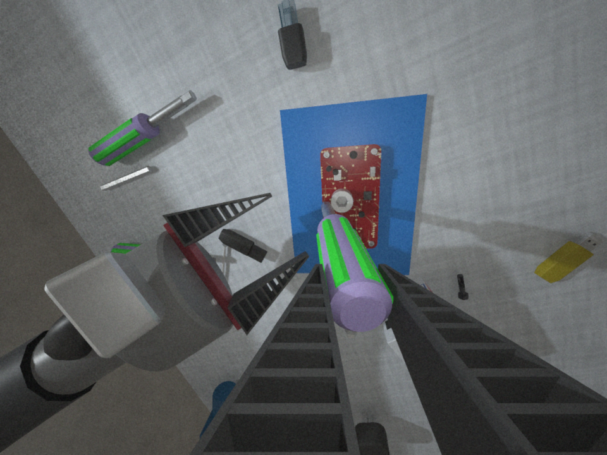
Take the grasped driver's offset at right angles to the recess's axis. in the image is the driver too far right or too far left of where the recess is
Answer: too far left

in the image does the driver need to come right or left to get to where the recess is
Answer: right

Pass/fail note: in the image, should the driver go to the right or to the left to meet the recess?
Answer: To the right

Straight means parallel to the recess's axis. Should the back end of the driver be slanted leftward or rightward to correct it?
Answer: It should be slanted leftward.

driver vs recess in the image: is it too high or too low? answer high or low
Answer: low

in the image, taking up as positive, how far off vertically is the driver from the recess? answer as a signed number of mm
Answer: -2.1 mm

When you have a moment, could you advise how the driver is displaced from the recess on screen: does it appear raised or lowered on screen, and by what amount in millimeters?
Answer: Lowered, 2.1 mm
